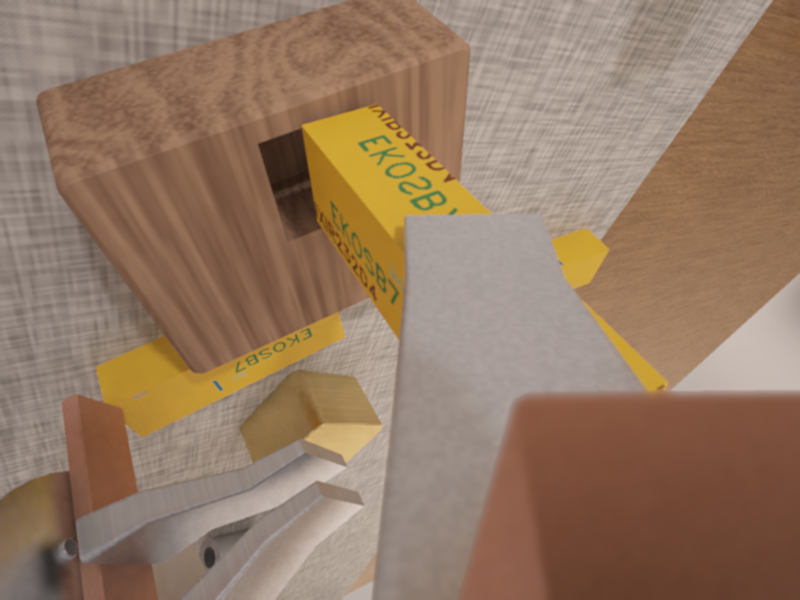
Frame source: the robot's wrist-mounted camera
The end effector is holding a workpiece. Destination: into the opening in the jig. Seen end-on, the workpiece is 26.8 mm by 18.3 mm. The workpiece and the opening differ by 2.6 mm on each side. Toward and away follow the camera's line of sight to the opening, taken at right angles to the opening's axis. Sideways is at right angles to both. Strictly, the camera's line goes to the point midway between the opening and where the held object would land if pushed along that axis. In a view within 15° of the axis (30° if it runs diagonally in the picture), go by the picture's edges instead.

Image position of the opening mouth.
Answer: x=318, y=180
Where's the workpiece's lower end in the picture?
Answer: x=345, y=165
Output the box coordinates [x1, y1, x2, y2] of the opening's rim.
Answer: [257, 109, 366, 242]
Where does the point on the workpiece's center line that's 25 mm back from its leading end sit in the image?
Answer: x=394, y=224
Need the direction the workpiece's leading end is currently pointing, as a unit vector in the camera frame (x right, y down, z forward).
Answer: [-0.47, -0.65, 0.59]
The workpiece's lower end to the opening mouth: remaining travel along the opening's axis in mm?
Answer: 3.1 mm
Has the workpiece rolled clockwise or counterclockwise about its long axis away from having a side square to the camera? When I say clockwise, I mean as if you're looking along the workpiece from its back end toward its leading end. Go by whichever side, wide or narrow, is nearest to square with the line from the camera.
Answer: clockwise
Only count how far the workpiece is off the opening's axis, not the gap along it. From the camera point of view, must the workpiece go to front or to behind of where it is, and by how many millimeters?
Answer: To behind, 1.9 mm
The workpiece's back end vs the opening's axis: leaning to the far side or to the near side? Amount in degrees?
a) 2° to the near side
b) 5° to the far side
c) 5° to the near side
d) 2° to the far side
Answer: c
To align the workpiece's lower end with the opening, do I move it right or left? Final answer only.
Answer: left
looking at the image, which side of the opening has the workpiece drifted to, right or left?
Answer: right
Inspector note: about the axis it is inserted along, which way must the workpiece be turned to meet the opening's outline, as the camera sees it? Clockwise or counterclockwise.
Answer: counterclockwise
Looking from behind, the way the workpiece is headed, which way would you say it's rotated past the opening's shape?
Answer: Clockwise.
